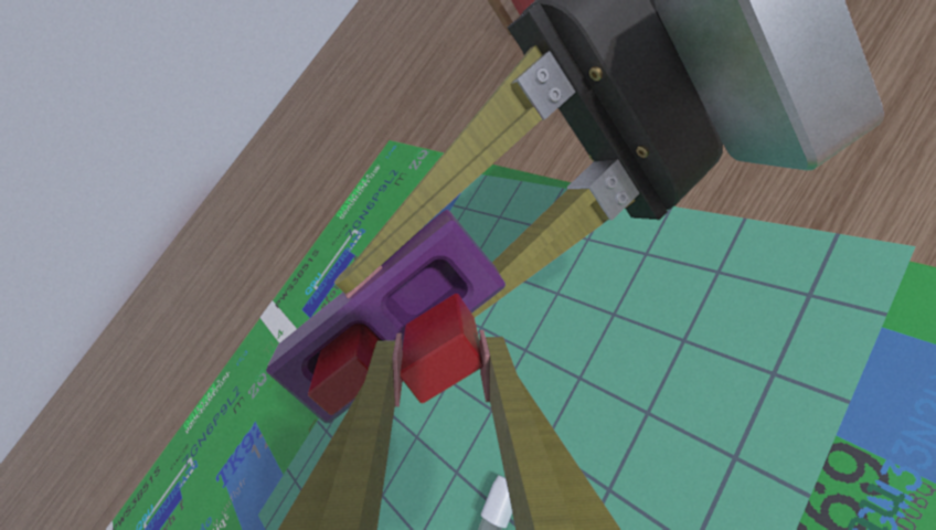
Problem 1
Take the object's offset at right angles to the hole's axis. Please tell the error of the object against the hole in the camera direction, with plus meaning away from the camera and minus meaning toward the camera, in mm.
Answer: +4.7 mm

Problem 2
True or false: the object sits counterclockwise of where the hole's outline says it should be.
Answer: False.

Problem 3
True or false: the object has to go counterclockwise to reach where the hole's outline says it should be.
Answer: True.

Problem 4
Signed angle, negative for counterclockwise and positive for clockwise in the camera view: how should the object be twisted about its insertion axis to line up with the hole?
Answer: -6°

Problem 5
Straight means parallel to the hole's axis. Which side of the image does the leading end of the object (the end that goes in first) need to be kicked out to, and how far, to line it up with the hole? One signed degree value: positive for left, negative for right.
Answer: 4°

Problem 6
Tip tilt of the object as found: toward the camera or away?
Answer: As found, the tip is tilted 4° away from the camera.

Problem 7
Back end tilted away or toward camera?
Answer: toward

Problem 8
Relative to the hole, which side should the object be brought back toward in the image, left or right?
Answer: Left

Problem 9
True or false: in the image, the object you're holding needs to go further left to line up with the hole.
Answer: True

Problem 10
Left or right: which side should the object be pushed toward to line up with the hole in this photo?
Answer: left

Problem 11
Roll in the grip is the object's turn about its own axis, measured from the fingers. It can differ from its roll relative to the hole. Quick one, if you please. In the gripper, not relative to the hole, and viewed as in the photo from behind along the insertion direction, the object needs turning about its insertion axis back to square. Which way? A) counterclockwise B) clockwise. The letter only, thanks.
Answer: B

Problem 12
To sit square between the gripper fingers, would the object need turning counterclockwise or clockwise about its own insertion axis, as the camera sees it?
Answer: Clockwise

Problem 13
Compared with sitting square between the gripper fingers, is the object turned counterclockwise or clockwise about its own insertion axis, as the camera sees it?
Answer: Counterclockwise
